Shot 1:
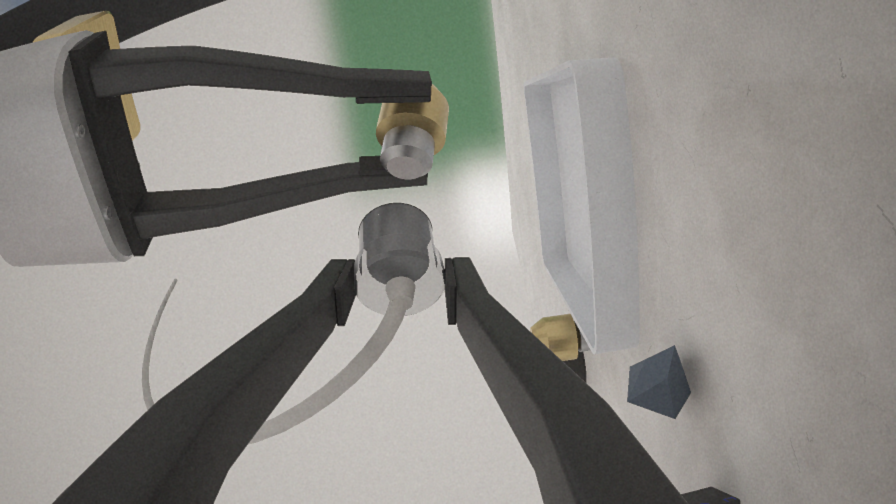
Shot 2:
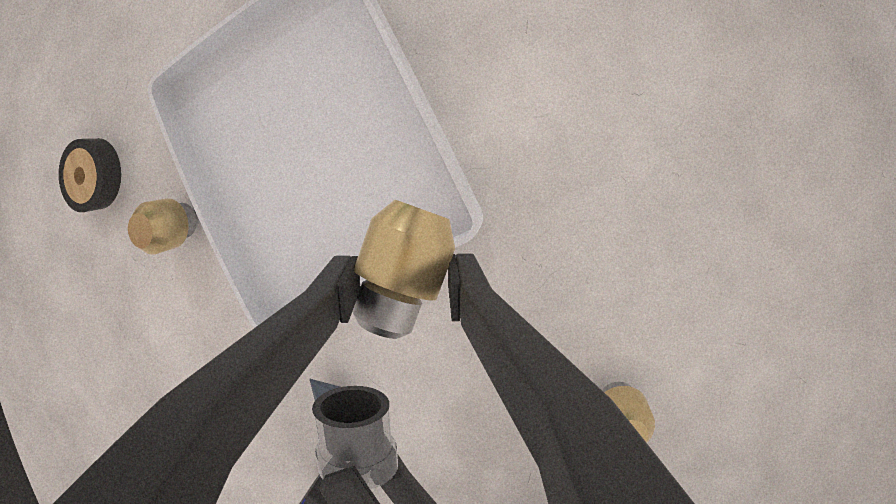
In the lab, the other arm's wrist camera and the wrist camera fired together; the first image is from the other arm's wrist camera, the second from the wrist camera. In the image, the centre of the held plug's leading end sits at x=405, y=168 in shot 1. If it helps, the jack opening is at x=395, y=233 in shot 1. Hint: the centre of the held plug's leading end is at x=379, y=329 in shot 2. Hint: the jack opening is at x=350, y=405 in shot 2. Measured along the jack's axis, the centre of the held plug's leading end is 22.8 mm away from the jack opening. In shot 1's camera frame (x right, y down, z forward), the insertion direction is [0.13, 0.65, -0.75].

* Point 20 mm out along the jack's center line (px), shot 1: x=392, y=196
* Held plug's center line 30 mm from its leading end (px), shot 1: x=415, y=105
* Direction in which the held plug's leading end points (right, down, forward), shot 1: [-0.08, 0.87, -0.48]
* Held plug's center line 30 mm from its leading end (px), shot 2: x=414, y=229
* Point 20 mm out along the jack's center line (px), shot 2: x=344, y=345
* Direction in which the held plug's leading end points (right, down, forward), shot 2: [-0.34, 0.94, 0.06]
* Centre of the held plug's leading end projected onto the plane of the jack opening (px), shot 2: x=383, y=397
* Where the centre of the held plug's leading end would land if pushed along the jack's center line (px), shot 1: x=410, y=207
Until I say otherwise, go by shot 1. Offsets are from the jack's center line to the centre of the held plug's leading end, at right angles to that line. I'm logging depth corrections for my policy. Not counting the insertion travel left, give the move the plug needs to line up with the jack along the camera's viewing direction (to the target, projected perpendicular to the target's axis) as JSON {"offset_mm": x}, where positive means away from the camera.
{"offset_mm": 9.1}
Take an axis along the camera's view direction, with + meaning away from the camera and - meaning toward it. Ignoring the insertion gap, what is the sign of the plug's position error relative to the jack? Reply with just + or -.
-
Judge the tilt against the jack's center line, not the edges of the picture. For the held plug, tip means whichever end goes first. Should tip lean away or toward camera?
toward
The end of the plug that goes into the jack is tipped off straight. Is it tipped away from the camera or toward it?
away
